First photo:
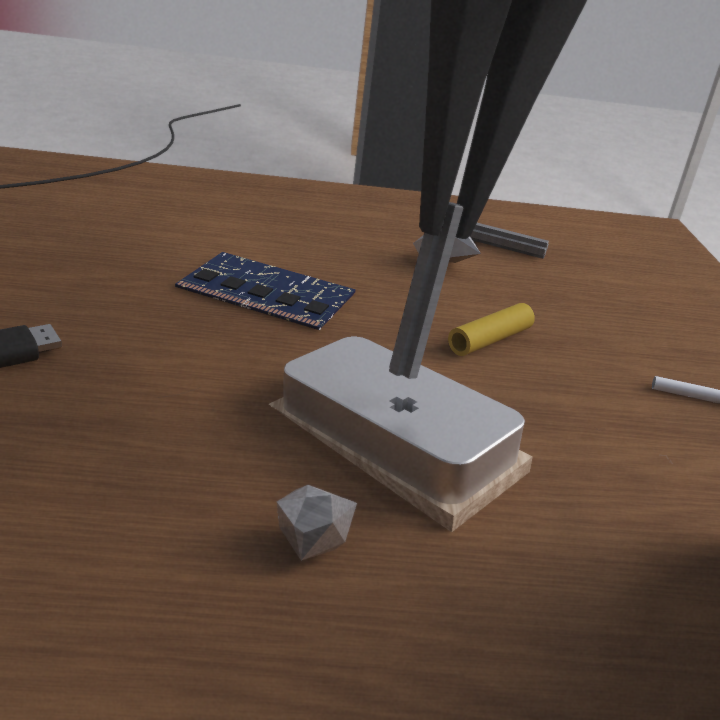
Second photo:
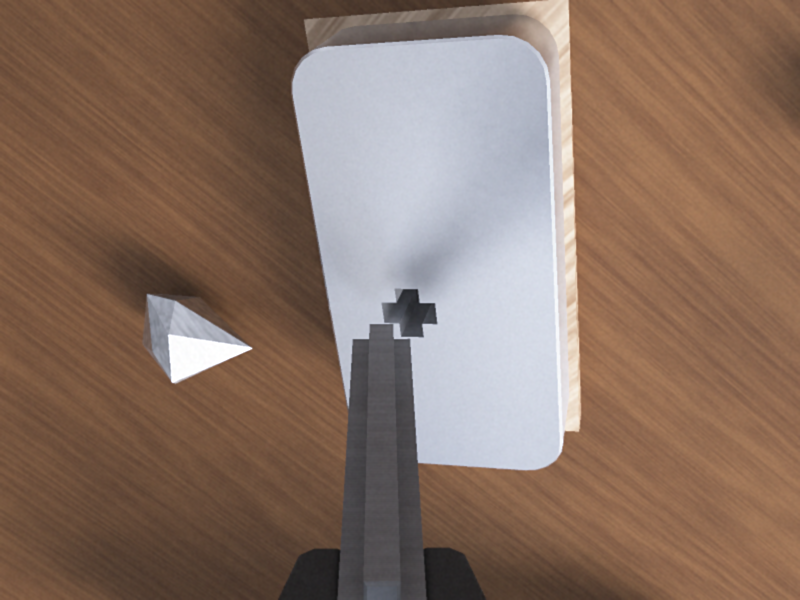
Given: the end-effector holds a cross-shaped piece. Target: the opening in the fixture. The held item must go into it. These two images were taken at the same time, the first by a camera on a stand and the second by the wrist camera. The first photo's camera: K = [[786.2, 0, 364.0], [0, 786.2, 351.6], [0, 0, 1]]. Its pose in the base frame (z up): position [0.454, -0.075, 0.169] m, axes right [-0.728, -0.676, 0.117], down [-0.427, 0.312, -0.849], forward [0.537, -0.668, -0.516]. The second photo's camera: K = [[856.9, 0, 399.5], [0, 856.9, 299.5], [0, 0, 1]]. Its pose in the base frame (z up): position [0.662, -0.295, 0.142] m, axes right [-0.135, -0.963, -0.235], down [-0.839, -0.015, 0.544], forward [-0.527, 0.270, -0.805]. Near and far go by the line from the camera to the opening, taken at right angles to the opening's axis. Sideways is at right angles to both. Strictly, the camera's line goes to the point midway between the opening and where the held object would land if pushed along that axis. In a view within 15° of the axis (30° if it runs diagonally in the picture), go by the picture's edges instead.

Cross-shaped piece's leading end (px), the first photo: (402, 373)
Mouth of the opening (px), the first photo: (403, 404)
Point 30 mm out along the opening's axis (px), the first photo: (411, 324)
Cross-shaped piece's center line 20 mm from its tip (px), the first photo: (418, 315)
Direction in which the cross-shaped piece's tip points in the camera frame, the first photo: [-0.23, 0.93, 0.27]
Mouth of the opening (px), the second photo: (409, 313)
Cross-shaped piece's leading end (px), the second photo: (381, 347)
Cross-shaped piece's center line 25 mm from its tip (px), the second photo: (381, 438)
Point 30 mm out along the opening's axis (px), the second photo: (362, 412)
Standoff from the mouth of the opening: 13 mm
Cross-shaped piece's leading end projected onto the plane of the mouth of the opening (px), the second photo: (399, 311)
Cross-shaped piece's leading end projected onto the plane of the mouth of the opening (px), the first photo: (399, 405)

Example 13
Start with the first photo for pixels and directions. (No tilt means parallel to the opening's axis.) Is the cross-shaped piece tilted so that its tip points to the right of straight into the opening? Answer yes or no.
no

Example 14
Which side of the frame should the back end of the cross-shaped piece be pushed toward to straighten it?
Left

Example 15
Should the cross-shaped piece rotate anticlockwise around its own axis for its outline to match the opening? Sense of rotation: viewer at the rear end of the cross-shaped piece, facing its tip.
Yes

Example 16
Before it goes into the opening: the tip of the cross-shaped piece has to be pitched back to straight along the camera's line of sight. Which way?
Away from the lens

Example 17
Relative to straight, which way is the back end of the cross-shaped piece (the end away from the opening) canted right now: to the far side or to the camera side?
Far side

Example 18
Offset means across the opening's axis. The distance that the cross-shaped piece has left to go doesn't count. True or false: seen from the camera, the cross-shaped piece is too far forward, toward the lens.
True

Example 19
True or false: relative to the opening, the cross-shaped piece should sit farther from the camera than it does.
True

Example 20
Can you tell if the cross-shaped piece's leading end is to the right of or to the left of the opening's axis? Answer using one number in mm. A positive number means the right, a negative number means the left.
-1

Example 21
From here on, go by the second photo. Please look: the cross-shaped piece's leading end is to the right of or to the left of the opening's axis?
Left

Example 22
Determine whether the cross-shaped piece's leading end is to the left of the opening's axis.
Yes
